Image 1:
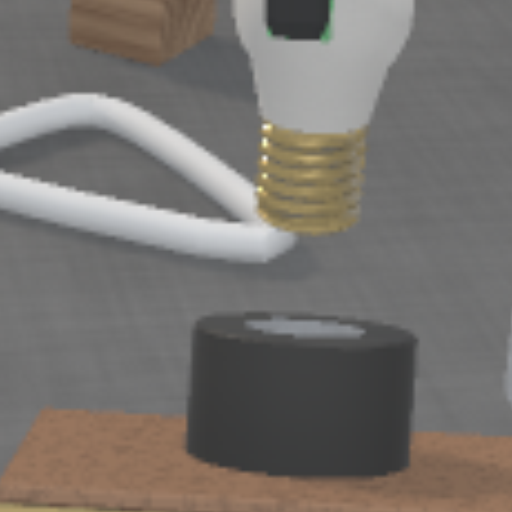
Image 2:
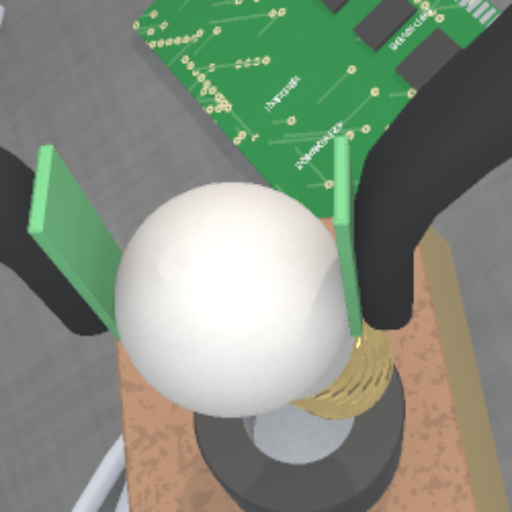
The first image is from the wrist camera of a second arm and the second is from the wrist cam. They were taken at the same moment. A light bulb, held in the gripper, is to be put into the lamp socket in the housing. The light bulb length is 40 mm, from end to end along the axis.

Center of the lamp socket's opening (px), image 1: (305, 327)
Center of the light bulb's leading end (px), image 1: (307, 214)
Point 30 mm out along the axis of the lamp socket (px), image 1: (321, 91)
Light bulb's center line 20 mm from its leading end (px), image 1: (318, 69)
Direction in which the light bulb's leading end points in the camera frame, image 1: [-0.07, 0.94, 0.35]
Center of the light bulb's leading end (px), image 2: (341, 364)
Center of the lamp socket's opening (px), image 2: (298, 406)
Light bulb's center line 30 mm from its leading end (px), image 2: (226, 295)
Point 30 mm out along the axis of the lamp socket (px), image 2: (277, 335)
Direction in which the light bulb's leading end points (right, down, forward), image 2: [0.38, 0.31, 0.88]
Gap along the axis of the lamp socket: 14 mm
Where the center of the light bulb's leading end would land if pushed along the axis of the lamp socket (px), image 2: (345, 395)
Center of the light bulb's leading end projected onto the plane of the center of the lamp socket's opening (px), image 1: (300, 321)
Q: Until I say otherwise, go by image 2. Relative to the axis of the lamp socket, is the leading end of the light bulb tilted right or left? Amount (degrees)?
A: Right, 19.6°
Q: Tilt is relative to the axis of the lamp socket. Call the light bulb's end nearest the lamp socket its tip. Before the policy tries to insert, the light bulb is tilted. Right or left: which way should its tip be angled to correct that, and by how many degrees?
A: Left, 19.6 degrees
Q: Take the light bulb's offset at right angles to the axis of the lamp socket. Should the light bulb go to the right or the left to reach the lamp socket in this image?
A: The left
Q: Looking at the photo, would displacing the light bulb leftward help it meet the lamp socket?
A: Yes
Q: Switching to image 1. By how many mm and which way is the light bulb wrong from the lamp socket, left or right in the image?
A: 1 mm left
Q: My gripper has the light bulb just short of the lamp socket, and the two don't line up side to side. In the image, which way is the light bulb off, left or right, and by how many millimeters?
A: Left, 1 mm
